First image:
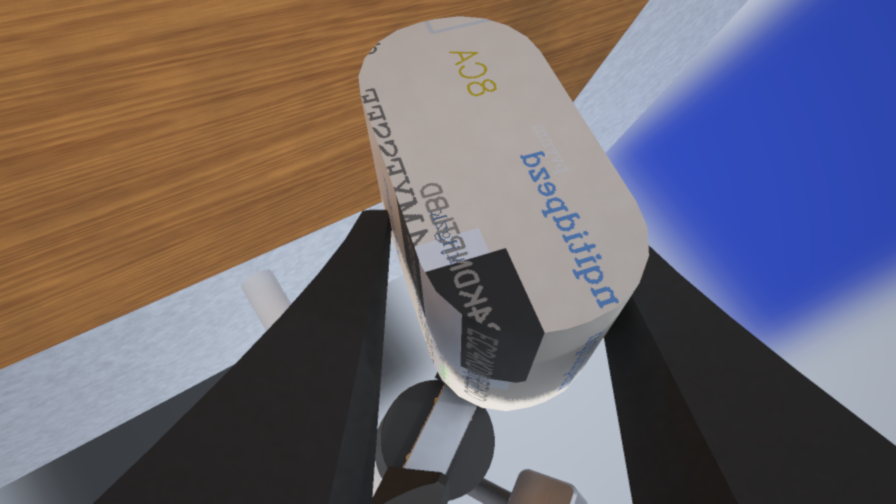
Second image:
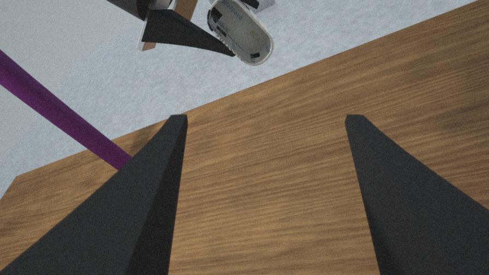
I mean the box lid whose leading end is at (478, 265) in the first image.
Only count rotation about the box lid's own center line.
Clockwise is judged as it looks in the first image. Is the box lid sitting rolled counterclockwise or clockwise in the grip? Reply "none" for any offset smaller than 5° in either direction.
counterclockwise

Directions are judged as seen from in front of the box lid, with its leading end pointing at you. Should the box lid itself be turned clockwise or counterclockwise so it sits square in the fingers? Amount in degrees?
counterclockwise, 19°

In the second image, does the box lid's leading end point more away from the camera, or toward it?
toward

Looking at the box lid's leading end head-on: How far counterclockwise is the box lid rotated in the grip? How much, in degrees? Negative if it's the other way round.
-19
